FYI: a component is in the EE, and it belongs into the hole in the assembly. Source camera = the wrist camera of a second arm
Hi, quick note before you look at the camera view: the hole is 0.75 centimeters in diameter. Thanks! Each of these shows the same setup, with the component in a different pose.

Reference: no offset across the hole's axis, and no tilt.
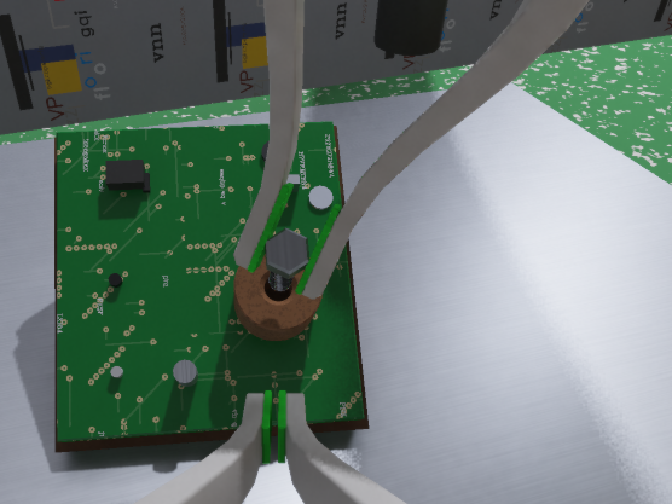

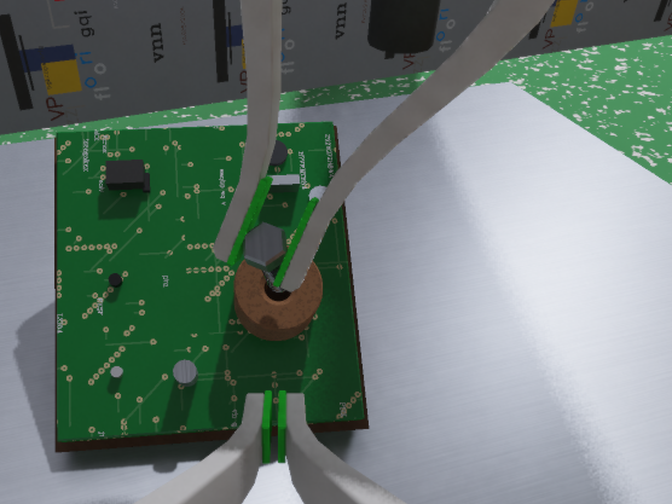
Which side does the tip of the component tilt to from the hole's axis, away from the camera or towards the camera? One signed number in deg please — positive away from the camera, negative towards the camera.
-2
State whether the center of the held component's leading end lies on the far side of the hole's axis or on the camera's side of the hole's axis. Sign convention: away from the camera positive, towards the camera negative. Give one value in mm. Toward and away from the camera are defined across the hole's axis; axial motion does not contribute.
-0.3
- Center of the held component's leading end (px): (279, 281)
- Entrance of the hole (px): (278, 286)
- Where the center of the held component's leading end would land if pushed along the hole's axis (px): (278, 287)
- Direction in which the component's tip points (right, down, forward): [0.15, 0.31, 0.94]

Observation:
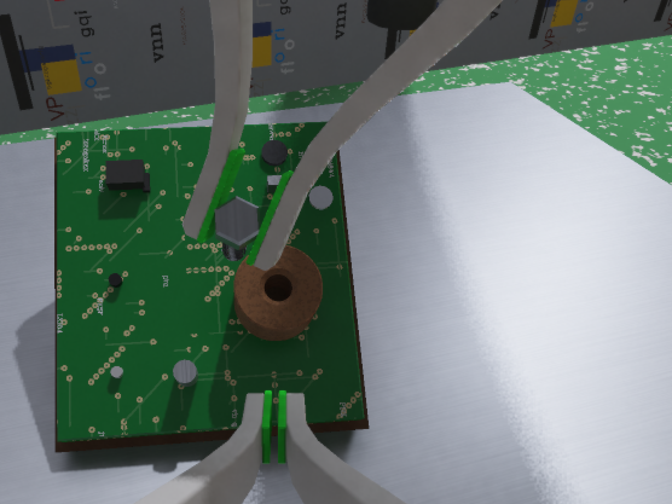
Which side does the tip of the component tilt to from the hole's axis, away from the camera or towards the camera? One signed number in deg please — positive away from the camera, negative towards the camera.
3
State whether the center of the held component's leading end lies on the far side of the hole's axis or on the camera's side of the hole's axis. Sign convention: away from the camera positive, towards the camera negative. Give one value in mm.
4.4
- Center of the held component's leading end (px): (233, 250)
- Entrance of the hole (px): (278, 286)
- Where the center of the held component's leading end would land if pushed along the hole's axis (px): (233, 264)
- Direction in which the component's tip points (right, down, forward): [-0.10, 0.16, 0.98]

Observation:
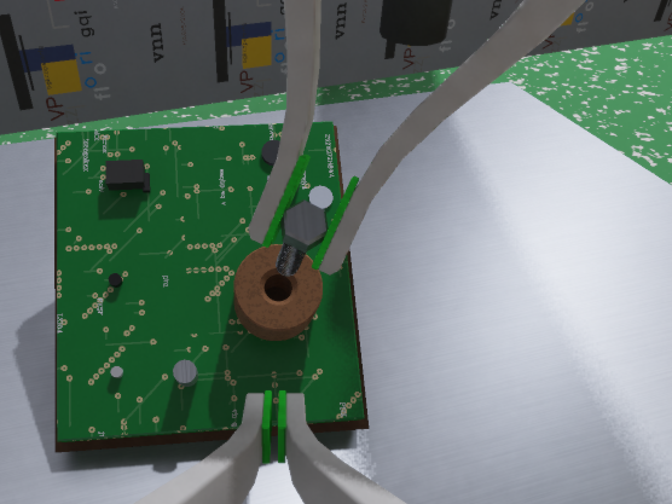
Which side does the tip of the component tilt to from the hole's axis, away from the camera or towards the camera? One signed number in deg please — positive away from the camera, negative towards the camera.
-7
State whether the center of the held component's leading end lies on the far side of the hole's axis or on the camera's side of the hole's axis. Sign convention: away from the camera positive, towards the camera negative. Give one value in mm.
2.7
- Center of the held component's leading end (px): (286, 265)
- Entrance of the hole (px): (278, 286)
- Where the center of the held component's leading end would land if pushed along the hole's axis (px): (283, 277)
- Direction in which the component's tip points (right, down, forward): [-0.15, 0.32, 0.94]

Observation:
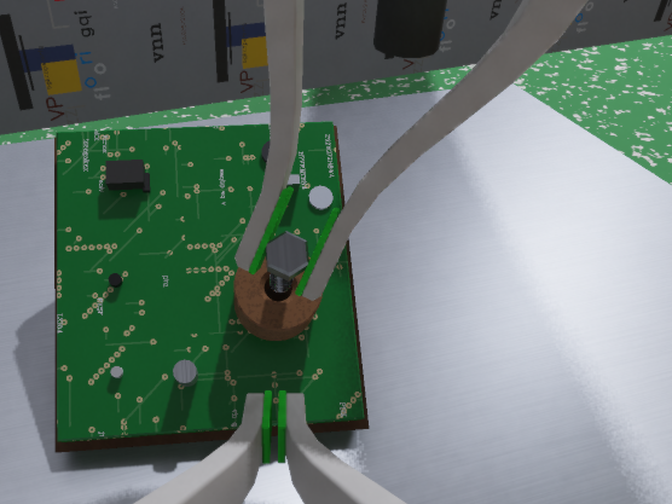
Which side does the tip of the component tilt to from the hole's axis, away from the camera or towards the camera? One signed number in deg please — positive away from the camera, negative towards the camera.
0
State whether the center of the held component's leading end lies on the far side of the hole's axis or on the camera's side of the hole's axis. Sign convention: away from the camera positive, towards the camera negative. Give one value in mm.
0.6
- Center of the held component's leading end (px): (280, 282)
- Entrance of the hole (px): (278, 286)
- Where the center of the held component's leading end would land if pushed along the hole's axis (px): (279, 284)
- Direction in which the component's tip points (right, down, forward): [-0.06, 0.22, 0.97]
